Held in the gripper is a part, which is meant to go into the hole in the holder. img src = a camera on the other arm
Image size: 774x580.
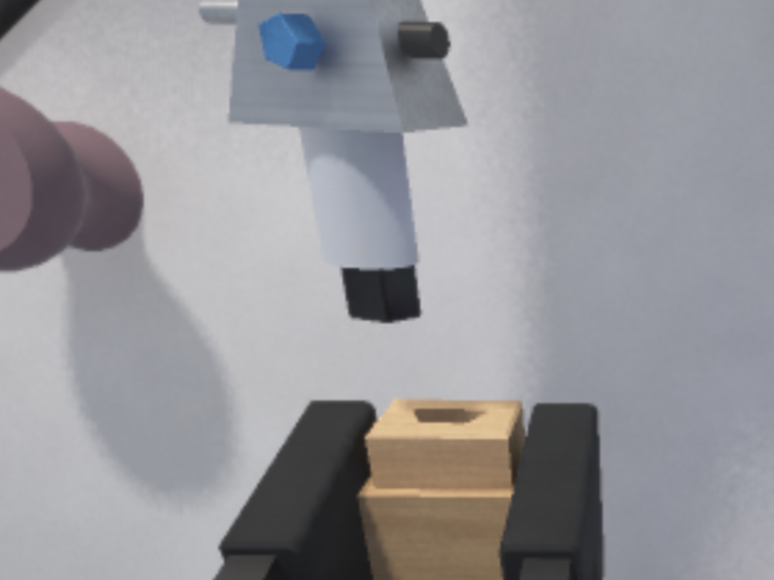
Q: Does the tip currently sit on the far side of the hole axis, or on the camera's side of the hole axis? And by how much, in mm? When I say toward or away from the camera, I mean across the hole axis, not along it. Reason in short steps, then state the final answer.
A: Tip at (379, 316), hole at (447, 416)
Gap along the axis ≈ 12.5 mm
Pushed straight in, it lands at (396, 424)
Its miss has a component of 4.2 px towards the camera
Scale that way ≈ 3.14 px/mm
Offset = 4.2 / 3.14 = 1.3 mm
Answer: Camera's side, 1.3 mm

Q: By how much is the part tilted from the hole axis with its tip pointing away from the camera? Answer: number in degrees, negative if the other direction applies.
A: 0

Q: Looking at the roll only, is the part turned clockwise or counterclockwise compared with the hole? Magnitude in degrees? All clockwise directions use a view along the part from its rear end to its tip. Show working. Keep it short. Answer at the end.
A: Across its tip, its midline runs from (349, 312) to (411, 320)
Matched to the hole, that would run from (341, 315) to (417, 317)
So it's rolled about 22° clockwise
Answer: Clockwise, 22°

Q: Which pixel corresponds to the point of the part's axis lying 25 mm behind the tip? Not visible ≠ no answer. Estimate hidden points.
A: (338, 48)
